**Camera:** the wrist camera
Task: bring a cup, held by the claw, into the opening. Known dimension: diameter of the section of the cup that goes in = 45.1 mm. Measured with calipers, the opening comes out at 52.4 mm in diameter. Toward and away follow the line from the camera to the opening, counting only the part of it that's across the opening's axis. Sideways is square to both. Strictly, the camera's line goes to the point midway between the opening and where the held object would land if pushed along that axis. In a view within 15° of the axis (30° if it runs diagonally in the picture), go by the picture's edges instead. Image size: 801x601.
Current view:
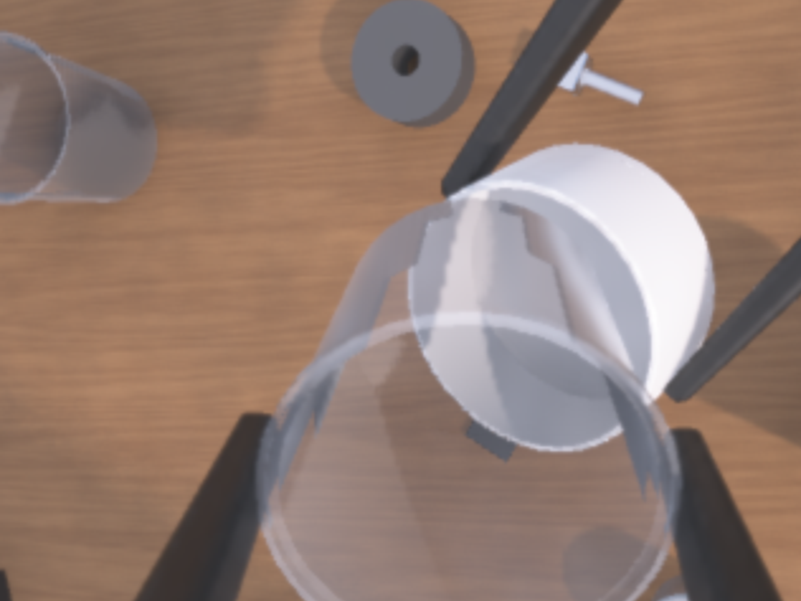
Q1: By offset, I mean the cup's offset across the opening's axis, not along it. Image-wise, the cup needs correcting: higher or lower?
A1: Lower
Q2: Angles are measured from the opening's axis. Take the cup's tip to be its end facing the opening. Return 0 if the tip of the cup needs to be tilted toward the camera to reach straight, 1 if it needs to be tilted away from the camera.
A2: 0
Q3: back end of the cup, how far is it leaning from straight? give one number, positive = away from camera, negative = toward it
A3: -25°
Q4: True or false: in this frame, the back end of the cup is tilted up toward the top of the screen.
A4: False
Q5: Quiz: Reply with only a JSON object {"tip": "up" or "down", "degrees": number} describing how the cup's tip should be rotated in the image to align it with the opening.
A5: {"tip": "down", "degrees": 20}
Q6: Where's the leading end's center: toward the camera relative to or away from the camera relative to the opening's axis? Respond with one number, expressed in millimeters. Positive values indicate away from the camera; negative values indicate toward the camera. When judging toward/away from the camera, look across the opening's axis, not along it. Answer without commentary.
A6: -6
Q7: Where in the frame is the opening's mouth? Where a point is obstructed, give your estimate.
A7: (524, 324)
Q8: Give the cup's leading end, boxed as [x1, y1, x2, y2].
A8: [345, 199, 604, 435]
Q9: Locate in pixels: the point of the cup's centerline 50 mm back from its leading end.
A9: (468, 483)
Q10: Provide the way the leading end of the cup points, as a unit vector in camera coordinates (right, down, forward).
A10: [0.02, -0.51, 0.86]
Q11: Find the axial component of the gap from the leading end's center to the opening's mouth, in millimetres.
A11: 18 mm
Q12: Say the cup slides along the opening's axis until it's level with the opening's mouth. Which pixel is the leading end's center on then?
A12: (527, 288)
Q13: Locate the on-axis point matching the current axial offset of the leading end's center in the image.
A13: (472, 362)
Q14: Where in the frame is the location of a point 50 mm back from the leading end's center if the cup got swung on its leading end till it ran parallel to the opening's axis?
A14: (281, 458)
